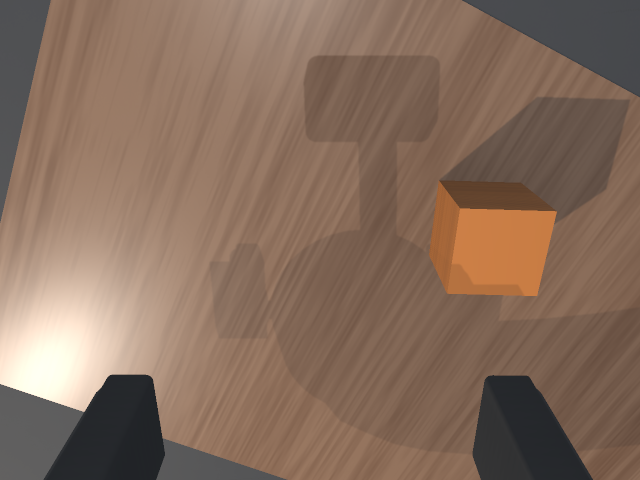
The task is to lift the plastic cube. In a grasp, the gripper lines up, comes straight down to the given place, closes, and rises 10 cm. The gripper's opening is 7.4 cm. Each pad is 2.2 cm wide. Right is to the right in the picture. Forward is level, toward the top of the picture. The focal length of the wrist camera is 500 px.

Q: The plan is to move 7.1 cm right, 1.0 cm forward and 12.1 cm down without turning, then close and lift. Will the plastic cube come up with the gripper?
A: Yes

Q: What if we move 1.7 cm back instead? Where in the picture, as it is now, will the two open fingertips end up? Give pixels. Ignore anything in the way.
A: (166, 470) and (466, 471)

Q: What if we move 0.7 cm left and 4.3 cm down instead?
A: (176, 317) and (414, 318)

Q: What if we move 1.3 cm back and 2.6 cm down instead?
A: (192, 385) and (445, 386)

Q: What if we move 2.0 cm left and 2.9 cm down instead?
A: (120, 343) and (379, 344)
